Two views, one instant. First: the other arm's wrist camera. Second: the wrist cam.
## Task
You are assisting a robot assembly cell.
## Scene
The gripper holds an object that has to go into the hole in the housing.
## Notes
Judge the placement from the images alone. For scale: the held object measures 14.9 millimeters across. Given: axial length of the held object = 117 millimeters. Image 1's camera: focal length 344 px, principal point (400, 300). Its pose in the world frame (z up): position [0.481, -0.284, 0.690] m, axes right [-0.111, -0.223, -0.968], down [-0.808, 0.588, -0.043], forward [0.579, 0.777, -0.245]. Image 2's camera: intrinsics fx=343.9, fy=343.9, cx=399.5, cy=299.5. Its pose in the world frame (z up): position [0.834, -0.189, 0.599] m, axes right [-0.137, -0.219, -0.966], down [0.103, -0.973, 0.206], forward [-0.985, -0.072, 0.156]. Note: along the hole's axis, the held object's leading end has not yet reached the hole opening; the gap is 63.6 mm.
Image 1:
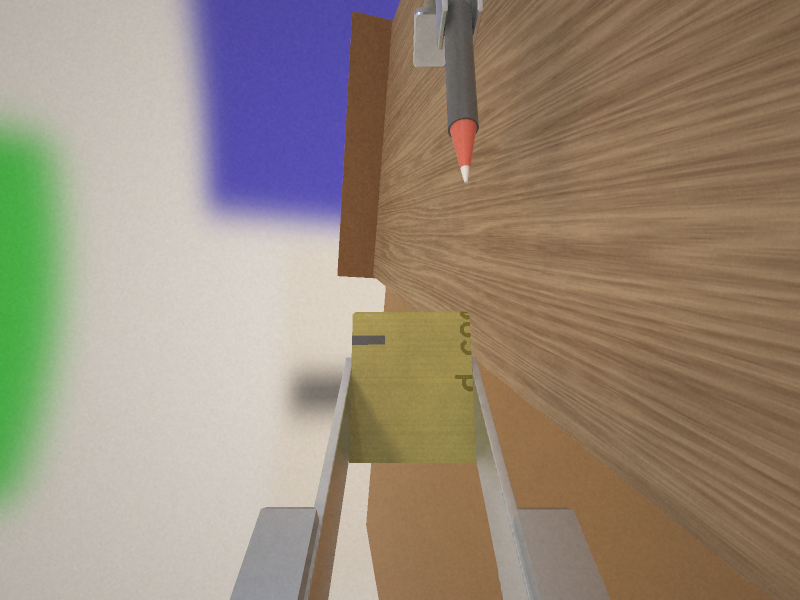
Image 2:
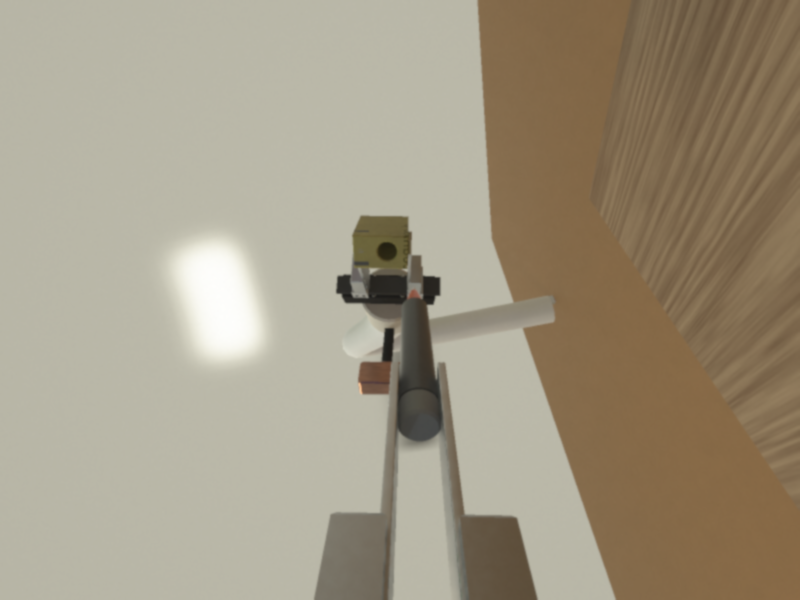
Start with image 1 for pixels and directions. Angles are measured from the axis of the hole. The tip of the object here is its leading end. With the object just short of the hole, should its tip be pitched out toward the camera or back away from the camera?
Back away from the camera
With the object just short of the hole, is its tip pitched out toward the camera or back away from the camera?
Out toward the camera
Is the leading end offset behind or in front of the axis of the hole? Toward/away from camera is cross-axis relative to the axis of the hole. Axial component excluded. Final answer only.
behind
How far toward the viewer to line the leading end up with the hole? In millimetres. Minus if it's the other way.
4.0
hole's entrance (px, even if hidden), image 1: (423, 317)
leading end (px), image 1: (465, 182)
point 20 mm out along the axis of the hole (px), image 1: (422, 272)
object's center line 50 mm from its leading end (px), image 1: (461, 95)
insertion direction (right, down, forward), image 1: [0.00, 0.98, -0.20]
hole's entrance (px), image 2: (387, 251)
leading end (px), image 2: (413, 287)
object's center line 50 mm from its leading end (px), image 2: (415, 327)
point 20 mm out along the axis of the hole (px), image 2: (385, 261)
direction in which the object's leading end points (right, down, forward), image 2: [0.02, -0.44, 0.90]
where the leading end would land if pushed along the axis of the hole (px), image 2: (413, 250)
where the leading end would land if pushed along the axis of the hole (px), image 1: (472, 317)
